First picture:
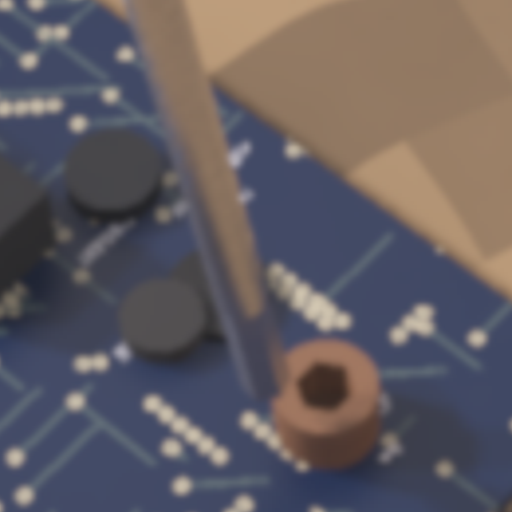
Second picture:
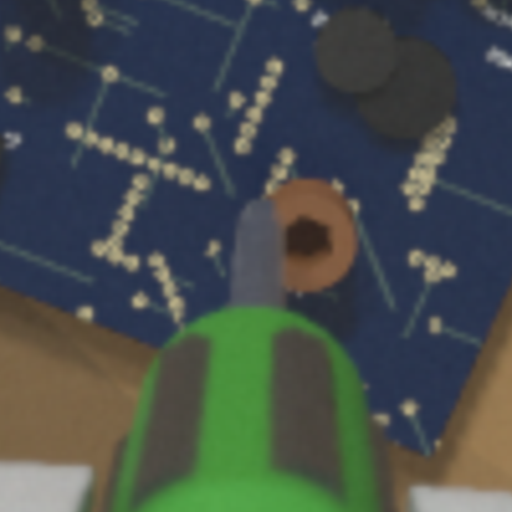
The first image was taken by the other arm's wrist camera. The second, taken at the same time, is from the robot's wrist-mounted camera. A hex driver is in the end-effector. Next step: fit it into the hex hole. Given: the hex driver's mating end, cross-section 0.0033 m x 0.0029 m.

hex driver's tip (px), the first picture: x=267, y=383
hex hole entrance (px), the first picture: x=325, y=386
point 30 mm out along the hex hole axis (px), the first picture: x=308, y=129
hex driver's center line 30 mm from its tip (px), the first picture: x=184, y=101
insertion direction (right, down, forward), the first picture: [0.05, 0.50, 0.86]
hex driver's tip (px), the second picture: x=261, y=220
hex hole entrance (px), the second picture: x=306, y=243
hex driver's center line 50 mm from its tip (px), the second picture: x=256, y=333
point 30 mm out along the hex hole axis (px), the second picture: x=304, y=363
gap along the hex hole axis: 4.1 mm
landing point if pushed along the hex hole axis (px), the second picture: x=261, y=206
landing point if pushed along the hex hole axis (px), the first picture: x=270, y=414

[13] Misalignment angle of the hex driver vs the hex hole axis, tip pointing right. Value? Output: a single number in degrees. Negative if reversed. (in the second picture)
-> -1

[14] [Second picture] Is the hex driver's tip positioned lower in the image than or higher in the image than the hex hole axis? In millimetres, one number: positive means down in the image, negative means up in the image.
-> -2.7

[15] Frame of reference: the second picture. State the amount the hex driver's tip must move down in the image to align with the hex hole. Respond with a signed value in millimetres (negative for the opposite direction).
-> 2.7

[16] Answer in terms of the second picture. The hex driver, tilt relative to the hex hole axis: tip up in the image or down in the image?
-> down

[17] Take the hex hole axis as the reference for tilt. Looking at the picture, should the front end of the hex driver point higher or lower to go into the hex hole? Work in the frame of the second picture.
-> higher

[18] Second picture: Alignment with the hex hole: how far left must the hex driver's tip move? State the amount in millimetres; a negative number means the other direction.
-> -3.2

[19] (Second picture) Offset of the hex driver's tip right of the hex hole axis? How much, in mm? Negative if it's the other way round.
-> -3.2

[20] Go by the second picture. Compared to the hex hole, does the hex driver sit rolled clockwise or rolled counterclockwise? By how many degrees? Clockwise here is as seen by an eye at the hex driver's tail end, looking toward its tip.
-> counterclockwise, 19 deg

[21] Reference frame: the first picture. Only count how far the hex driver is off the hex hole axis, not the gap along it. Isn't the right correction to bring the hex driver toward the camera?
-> No

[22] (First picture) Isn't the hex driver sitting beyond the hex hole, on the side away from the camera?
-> No
